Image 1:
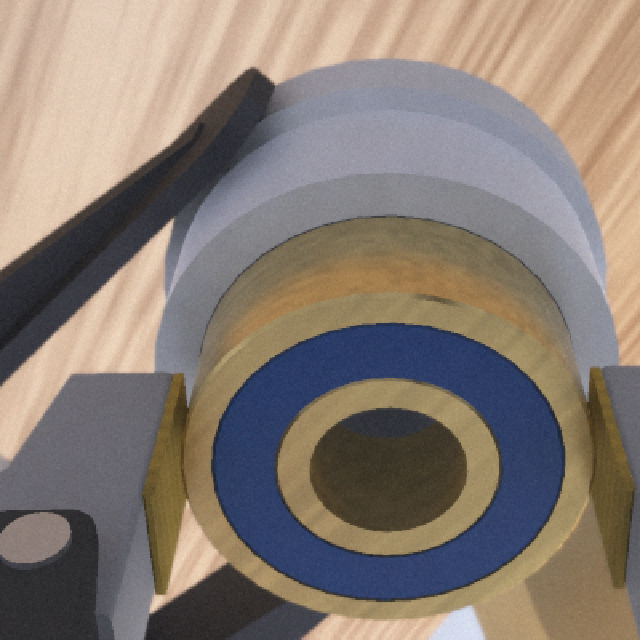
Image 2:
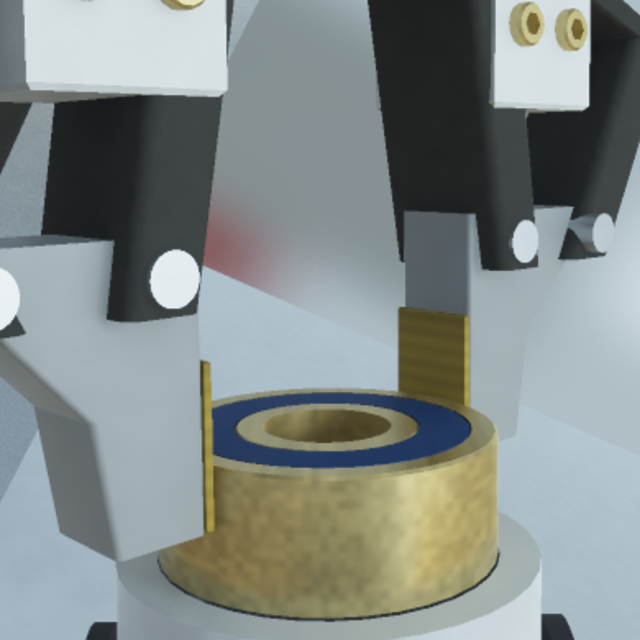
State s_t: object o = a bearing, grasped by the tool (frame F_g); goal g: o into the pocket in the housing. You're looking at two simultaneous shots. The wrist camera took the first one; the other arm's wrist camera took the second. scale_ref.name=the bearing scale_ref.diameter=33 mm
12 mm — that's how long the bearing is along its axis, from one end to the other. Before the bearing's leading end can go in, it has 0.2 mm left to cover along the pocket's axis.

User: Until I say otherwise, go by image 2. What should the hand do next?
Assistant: It's lined up and straight, so slide it straight in.
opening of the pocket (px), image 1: x=387, y=381
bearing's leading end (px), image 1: x=387, y=381
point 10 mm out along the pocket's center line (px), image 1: x=388, y=455
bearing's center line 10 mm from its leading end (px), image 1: x=388, y=455
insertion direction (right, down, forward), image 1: [-0.01, -0.44, 0.90]
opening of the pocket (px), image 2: x=328, y=545
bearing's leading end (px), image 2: x=328, y=543
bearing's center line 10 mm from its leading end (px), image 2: x=327, y=444
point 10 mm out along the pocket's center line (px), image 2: x=327, y=446
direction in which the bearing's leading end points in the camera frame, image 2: [0.01, 1.00, 0.09]
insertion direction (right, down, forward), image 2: [0.01, 1.00, 0.09]
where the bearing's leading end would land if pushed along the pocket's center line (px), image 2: x=328, y=545
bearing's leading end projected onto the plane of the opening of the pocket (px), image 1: x=387, y=380

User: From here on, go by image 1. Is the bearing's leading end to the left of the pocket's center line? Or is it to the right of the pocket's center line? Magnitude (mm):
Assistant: 0.0 mm

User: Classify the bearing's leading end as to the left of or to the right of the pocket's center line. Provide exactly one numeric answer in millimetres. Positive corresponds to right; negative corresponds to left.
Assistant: 0.0
